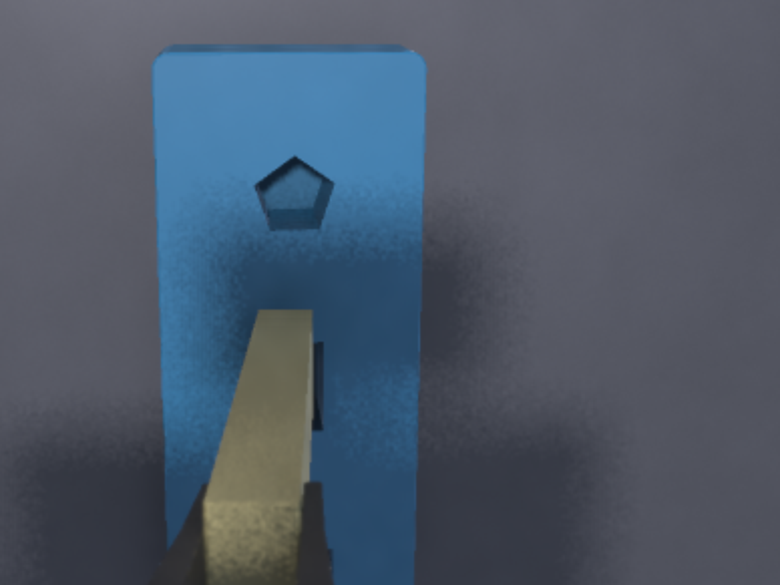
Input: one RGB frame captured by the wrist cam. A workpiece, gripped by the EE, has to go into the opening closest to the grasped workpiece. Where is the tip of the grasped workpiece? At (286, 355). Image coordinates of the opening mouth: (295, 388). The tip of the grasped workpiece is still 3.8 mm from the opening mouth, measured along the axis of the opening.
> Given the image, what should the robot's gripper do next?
Swing the workpiece's tail end 5.4° right and 7.4° to the far side, pivoting on its tip. Move the workpiece 1 mm right and 10 mm to the far side. Then guide it straight in.
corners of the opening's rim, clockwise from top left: (266, 344), (323, 341), (323, 430), (267, 434)
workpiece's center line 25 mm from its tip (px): (279, 399)
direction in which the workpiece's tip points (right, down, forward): [-0.03, -0.07, 1.00]
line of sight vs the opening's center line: 27.6°
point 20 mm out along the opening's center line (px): (302, 435)
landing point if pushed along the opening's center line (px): (285, 347)
